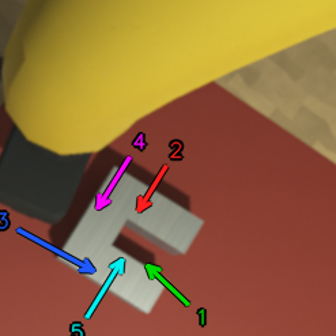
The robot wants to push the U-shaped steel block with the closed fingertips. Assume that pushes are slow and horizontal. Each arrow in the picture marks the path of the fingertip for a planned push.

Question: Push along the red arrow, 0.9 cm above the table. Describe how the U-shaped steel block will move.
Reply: It slides along with almost no turn.
